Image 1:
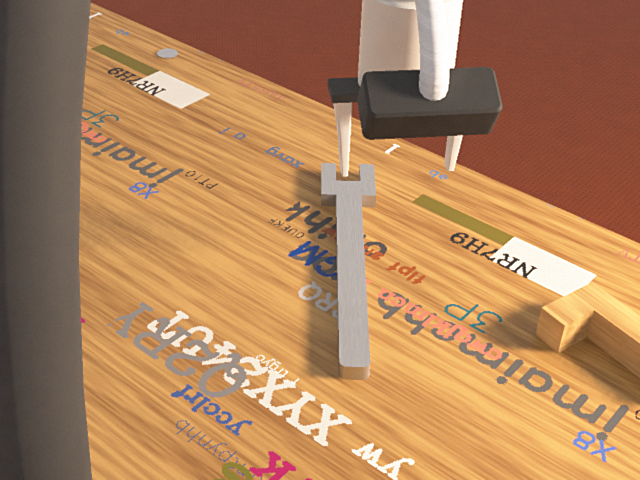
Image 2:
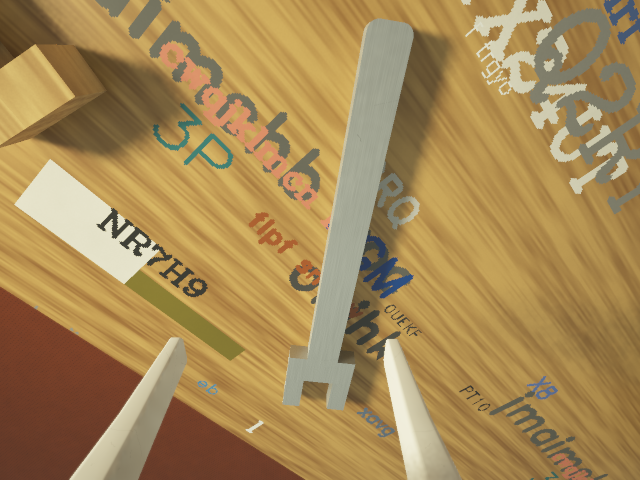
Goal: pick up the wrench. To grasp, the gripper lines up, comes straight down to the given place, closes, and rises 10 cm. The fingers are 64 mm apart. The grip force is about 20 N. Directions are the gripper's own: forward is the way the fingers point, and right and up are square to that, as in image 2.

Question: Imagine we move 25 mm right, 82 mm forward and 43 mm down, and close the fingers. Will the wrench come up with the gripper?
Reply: Yes.
